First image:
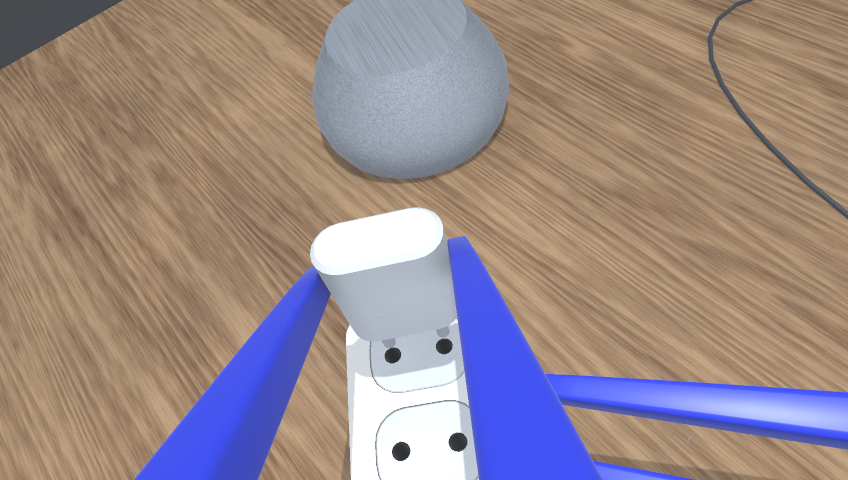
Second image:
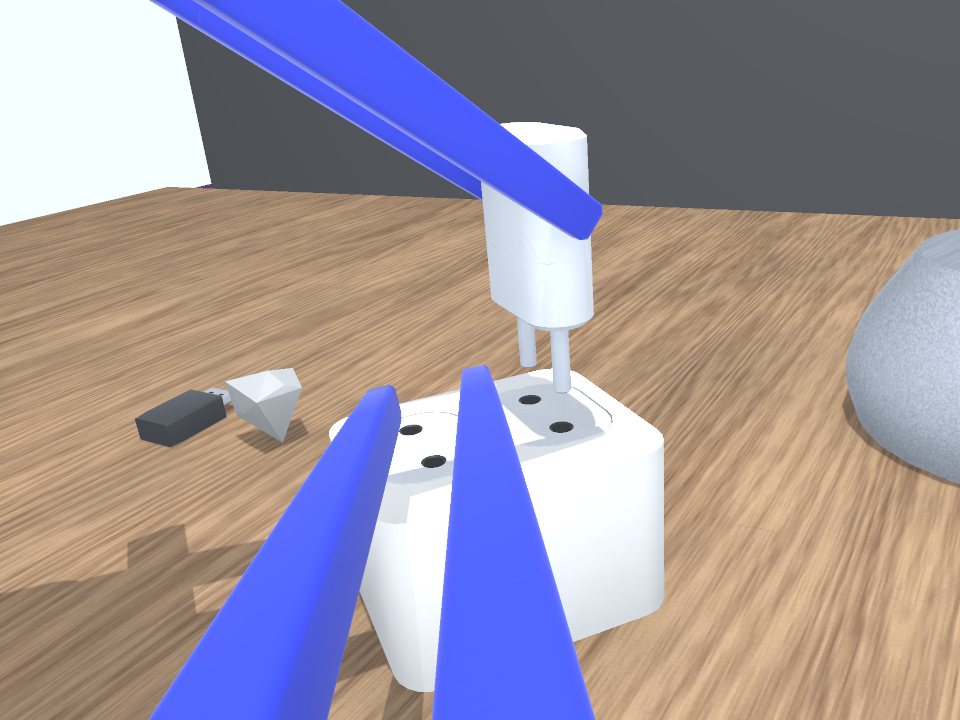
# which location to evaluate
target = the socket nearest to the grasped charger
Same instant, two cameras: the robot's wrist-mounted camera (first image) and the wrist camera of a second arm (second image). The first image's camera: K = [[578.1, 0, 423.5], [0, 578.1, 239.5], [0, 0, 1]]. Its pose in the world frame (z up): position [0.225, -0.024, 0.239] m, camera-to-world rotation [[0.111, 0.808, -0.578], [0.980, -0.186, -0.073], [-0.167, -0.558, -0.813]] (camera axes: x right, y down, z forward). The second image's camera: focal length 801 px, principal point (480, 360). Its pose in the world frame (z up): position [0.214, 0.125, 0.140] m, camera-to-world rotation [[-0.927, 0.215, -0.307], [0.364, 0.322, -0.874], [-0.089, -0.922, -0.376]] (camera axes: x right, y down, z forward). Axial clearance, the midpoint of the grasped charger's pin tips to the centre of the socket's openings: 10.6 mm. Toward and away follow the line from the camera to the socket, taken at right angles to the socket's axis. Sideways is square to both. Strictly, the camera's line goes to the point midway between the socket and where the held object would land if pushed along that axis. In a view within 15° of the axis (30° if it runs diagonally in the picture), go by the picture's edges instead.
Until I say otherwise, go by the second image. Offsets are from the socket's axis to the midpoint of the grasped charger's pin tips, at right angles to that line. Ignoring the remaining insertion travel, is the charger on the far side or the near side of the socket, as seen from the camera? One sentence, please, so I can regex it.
It is on the near side.
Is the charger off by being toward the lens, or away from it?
Toward the lens, 1 mm.
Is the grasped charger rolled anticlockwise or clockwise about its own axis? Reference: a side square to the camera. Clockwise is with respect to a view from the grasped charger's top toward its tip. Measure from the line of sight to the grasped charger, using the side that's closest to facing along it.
Anticlockwise
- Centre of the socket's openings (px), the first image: (418, 350)
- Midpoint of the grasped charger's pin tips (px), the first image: (416, 337)
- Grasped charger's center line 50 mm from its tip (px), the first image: (385, 261)
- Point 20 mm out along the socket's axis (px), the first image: (408, 326)
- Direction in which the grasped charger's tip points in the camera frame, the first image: [0.16, 0.56, 0.81]
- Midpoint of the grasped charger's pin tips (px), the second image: (544, 377)
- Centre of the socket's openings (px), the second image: (545, 412)
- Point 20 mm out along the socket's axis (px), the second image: (540, 342)
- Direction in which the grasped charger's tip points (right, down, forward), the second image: [0.09, 0.92, 0.38]
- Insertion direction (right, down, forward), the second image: [0.09, 0.92, 0.38]
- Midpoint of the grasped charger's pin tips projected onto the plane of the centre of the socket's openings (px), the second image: (547, 414)
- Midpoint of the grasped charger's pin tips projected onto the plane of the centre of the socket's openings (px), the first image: (421, 350)
